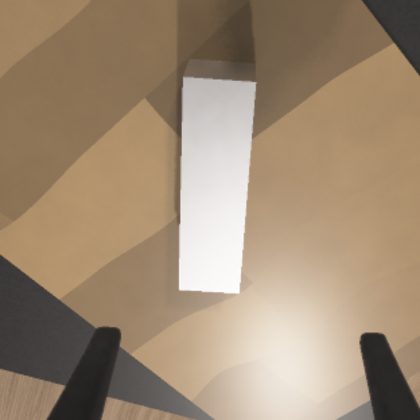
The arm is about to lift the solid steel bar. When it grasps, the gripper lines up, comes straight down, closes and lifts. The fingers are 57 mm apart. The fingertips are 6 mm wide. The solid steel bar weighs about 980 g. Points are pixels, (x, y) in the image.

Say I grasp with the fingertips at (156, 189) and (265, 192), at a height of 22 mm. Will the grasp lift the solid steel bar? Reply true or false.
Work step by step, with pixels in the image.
Way in: clear.
The fingers overlap it by 9 mm from their tips.
Width at the pads: 33 mm
Once gripped, the pads press on it head-on.
Weight: about 980 g
Center of mass: (215, 181), 2 mm horizontally from the middle of where it's gripped
The pads can hold that.
Answer: true
